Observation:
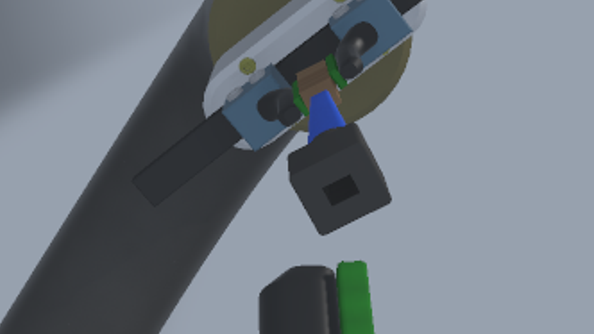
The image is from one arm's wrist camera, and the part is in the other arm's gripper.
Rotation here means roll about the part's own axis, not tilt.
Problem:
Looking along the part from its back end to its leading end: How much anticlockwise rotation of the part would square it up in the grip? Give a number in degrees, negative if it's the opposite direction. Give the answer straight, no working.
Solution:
-11.0
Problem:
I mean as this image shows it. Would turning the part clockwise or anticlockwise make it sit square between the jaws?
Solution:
anticlockwise
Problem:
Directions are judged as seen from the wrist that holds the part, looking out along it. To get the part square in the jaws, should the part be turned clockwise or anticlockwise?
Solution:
clockwise
